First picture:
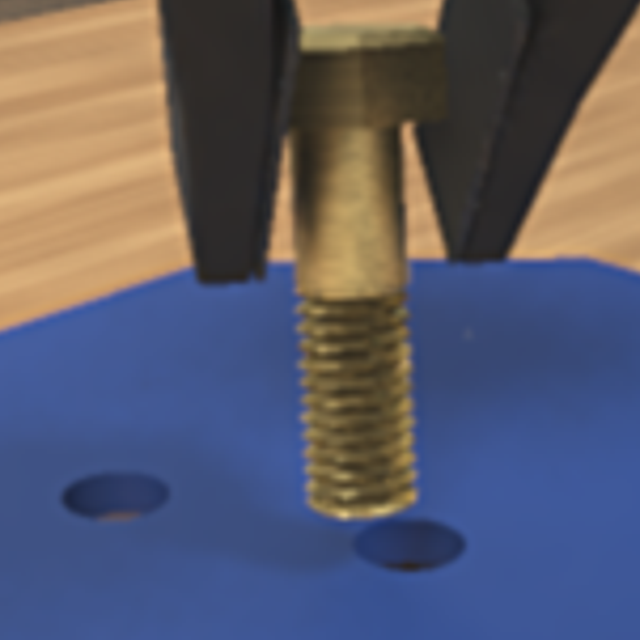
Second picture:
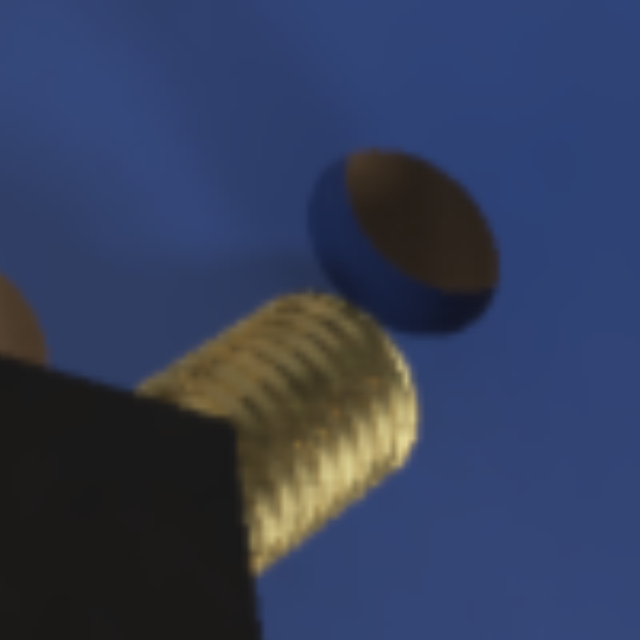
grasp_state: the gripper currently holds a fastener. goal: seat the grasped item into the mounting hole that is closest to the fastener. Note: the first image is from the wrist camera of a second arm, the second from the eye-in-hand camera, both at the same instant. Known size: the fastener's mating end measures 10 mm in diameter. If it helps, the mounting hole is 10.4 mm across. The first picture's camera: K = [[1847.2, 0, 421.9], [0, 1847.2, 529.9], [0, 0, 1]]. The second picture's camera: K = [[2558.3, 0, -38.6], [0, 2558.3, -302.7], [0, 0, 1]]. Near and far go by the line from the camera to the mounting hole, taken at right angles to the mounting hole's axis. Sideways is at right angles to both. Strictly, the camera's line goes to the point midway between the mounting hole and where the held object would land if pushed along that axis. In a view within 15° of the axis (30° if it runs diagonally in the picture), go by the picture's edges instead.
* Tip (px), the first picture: [362, 503]
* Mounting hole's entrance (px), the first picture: [409, 544]
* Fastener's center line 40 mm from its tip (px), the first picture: [340, 38]
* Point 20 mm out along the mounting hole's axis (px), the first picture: [411, 340]
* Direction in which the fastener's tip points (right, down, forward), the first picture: [0.03, 0.95, 0.31]
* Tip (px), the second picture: [337, 381]
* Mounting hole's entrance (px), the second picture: [401, 243]
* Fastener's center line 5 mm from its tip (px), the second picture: [279, 422]
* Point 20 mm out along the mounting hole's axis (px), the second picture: [217, 453]
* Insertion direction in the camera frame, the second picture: [0.54, -0.30, 0.79]
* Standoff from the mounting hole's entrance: 6 mm
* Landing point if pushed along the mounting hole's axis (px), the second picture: [383, 326]
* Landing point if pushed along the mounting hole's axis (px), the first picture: [362, 558]
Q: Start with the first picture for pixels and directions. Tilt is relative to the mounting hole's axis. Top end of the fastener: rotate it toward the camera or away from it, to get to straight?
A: Toward
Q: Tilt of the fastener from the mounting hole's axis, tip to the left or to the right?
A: Right
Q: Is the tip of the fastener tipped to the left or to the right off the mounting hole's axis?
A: Right
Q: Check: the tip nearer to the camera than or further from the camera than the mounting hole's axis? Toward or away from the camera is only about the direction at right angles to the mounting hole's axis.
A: Nearer
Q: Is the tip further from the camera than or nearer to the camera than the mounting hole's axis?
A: Nearer
